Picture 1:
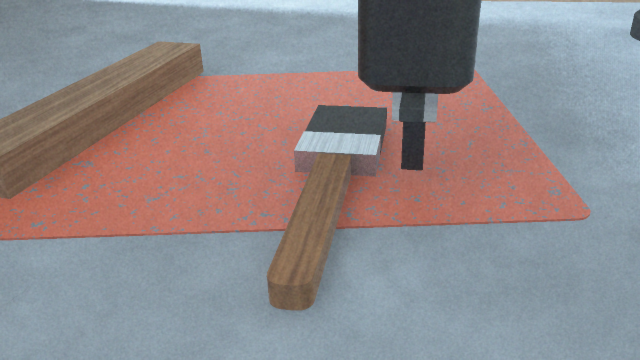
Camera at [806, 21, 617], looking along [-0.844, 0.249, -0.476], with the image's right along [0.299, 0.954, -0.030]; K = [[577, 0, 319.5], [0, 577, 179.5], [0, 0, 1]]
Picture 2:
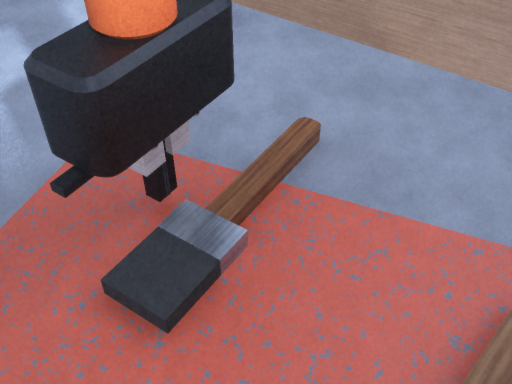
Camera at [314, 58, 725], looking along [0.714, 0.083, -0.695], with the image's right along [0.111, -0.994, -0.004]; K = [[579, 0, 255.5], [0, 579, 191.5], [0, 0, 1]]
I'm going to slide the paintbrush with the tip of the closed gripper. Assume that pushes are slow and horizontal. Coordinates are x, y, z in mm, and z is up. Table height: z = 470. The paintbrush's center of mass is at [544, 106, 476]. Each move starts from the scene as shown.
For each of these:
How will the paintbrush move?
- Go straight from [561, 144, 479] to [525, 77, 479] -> It slides, and turns counterclockwise by about 25° (seen from above).
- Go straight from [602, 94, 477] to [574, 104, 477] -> It slides along with almost no turn.
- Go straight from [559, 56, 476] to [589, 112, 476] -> It slides, and turns counterclockwise by about 25° (seen from above).
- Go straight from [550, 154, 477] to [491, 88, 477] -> It slides, and turns counterclockwise by about 35° (seen from above).
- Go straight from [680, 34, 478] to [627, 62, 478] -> It slides along with almost no turn.
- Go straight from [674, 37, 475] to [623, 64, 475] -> It slides along with almost no turn.
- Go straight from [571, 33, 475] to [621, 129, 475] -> It slides, and turns counterclockwise by about 40° (seen from above).
